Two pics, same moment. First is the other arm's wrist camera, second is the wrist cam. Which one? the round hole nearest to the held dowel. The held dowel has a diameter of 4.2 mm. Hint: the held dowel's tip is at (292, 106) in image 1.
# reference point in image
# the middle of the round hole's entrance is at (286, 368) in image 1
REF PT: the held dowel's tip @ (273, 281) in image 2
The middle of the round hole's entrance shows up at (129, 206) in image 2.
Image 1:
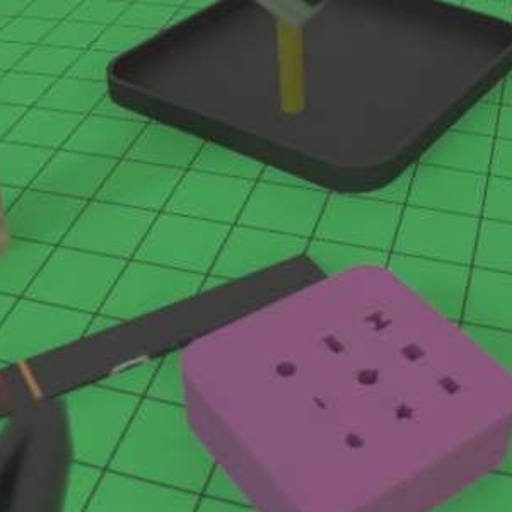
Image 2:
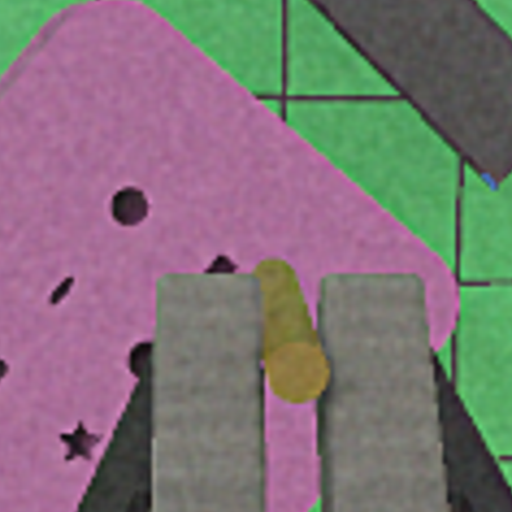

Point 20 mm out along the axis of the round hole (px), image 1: (286, 307)
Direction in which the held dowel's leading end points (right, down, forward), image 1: [0.07, 0.64, 0.77]
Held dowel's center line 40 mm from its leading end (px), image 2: (294, 361)
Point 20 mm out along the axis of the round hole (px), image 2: (157, 220)
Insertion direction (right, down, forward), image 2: [-0.20, -0.12, 0.97]
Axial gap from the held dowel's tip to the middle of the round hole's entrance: 71 mm
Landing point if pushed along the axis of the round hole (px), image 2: (142, 214)
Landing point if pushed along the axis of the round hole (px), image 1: (291, 364)
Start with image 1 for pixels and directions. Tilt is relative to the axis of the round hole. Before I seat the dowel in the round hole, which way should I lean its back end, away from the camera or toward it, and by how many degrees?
Away from the camera, by 11.2 degrees.
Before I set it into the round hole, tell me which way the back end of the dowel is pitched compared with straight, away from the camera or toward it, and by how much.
Toward the camera by 11.2°
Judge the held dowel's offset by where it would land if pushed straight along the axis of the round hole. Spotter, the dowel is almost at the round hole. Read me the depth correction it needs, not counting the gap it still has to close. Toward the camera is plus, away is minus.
+1 mm
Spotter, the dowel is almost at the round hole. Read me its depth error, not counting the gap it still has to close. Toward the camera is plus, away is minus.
-1 mm
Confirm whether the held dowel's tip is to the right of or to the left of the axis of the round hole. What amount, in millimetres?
Right, 1 mm
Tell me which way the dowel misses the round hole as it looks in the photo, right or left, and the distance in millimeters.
Right, 1 millimeter
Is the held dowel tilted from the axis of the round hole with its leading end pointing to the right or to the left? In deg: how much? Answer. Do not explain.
Right, 1.7°
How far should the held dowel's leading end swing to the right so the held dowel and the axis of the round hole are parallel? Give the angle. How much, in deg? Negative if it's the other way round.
-1.7
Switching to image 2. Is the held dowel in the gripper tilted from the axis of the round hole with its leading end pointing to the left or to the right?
Right
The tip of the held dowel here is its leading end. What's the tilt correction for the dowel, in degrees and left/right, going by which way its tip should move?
11.3° left
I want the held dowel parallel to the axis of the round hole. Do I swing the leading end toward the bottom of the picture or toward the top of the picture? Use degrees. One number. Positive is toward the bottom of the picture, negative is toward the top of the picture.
1.1
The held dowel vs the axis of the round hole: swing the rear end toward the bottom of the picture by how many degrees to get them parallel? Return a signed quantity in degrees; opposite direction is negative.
-1.1
